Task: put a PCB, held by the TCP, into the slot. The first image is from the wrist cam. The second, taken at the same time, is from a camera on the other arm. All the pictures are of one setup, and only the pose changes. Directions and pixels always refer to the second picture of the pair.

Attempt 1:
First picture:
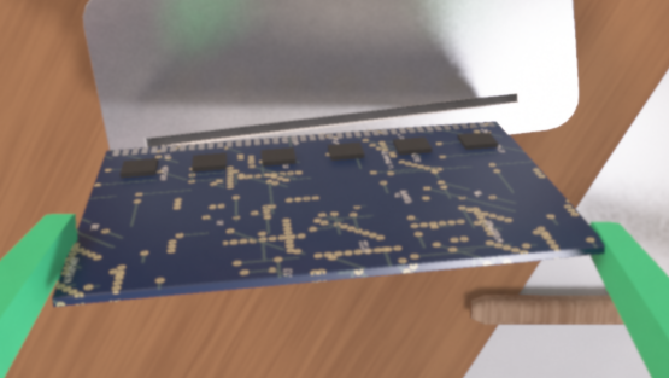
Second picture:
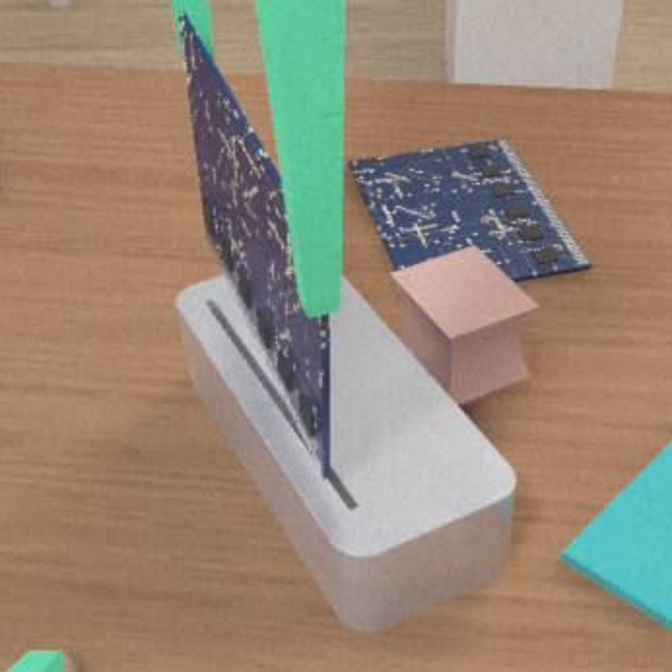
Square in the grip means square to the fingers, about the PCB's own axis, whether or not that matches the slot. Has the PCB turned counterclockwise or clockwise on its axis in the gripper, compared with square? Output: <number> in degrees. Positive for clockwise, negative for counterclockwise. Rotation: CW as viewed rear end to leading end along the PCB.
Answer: -3
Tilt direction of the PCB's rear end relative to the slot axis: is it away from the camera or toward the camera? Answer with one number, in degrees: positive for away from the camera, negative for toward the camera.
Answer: -6
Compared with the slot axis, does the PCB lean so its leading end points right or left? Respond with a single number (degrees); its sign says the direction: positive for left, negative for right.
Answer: 3
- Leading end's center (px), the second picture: [262, 347]
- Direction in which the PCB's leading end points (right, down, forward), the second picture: [-0.06, 0.61, 0.79]

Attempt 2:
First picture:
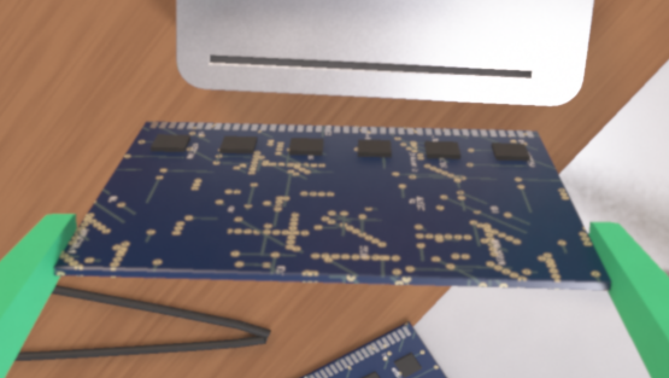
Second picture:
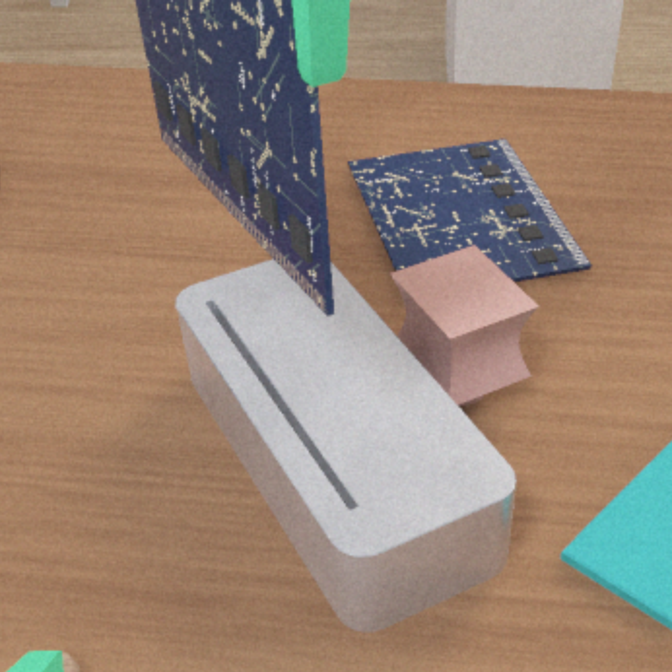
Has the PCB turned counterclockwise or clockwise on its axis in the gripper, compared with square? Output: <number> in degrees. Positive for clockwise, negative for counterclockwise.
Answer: 0
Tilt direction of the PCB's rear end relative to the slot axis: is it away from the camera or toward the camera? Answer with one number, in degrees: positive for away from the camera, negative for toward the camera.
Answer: 2
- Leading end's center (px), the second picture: [238, 217]
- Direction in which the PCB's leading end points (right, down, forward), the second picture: [0.01, 0.71, 0.70]

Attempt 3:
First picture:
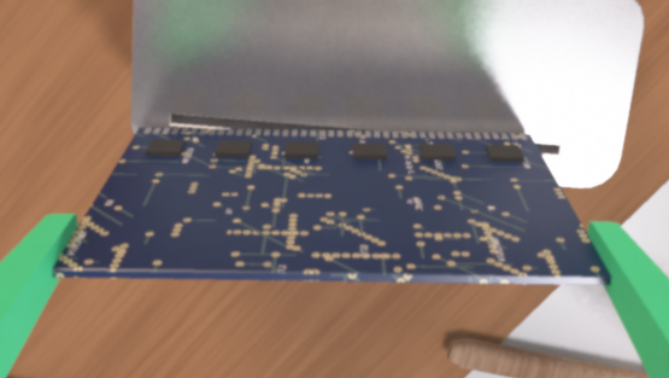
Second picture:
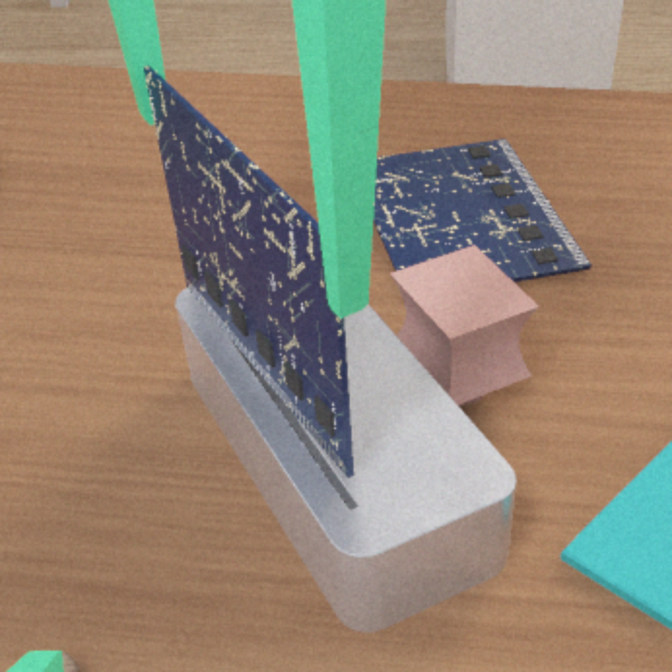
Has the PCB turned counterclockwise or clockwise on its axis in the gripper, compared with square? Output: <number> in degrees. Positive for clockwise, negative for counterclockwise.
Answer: 0
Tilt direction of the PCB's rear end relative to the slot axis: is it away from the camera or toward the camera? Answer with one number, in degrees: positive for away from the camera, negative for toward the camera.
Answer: 0
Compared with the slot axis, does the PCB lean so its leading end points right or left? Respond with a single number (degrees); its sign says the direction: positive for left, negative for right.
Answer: 0
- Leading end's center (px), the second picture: [262, 372]
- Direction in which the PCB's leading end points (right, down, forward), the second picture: [0.01, 0.69, 0.72]

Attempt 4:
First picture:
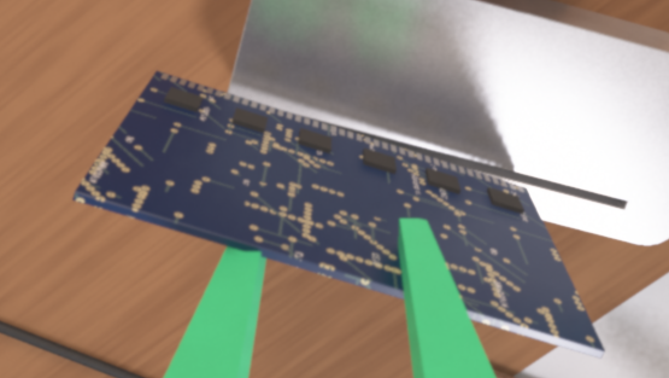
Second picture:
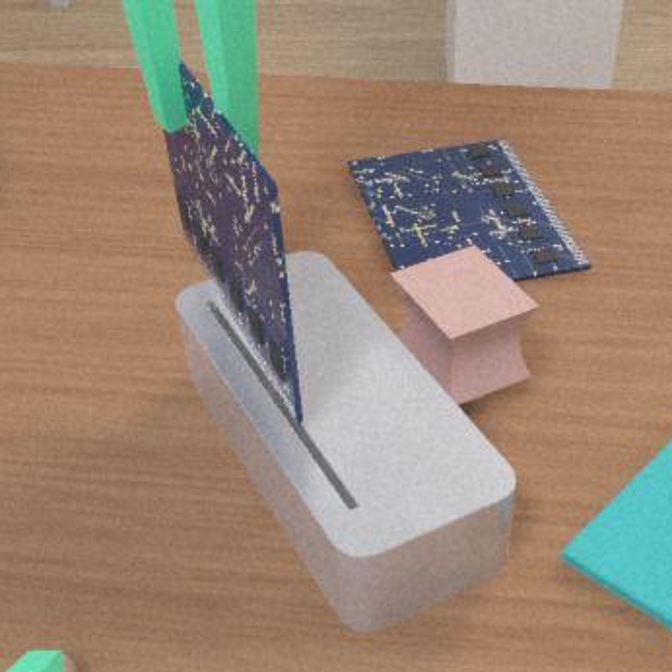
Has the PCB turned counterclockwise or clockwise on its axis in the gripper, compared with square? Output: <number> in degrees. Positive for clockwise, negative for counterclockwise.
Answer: 18
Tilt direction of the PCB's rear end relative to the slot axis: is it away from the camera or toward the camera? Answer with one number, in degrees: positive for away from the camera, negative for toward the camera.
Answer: 0
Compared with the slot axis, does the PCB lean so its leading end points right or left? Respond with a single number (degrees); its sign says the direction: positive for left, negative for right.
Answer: 0
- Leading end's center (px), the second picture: [237, 320]
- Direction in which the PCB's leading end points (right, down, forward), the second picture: [0.01, 0.69, 0.72]

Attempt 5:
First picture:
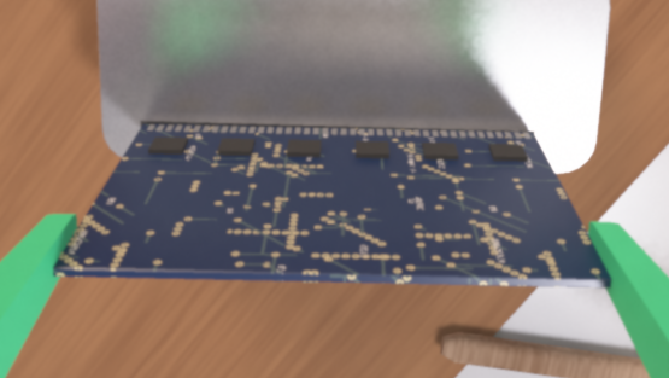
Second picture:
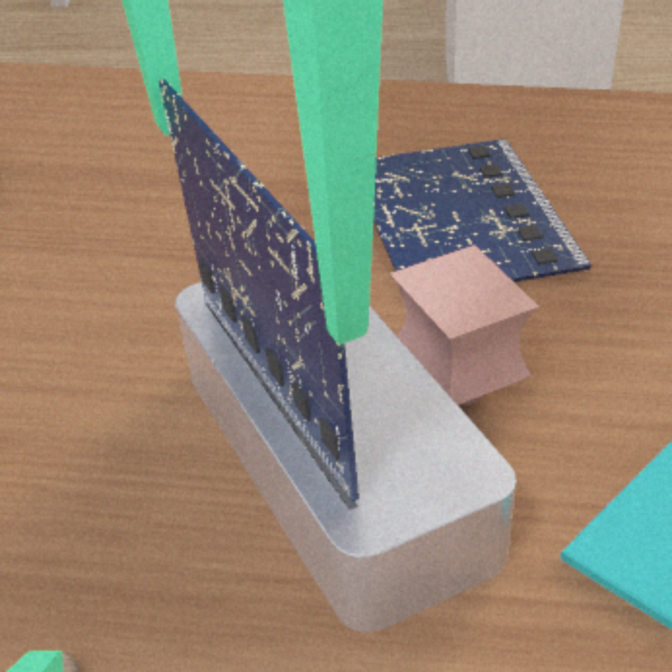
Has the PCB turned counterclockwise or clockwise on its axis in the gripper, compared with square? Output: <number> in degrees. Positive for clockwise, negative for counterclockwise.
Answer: 0
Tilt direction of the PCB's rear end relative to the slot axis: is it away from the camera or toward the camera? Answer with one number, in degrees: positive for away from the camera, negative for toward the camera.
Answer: 0
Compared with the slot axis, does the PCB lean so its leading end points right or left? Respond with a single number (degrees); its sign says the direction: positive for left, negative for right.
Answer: -1
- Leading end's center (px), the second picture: [274, 390]
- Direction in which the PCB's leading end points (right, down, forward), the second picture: [0.03, 0.69, 0.72]
